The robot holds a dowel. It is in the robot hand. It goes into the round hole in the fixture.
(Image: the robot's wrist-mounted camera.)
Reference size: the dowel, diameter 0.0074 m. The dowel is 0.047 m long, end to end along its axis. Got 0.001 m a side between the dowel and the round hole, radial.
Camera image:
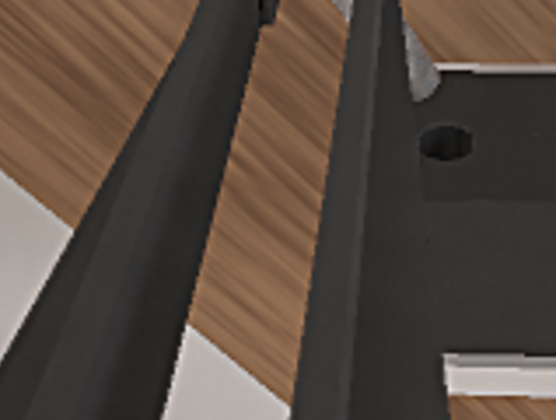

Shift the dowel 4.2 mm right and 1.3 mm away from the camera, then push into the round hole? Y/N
No. Tilt the dowel's rear end 20° right and 23° away from the camera, pivoting on its tip. Then make that move, and slide it straight in.
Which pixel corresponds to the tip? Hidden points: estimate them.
(419, 84)
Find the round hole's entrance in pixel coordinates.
(446, 140)
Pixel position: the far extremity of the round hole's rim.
(445, 123)
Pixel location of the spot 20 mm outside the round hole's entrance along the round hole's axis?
(445, 34)
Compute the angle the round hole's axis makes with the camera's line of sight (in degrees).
54
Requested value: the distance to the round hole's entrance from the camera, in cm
18.6 cm
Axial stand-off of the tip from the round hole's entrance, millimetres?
11.7 mm
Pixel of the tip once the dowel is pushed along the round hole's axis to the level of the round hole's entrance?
(420, 145)
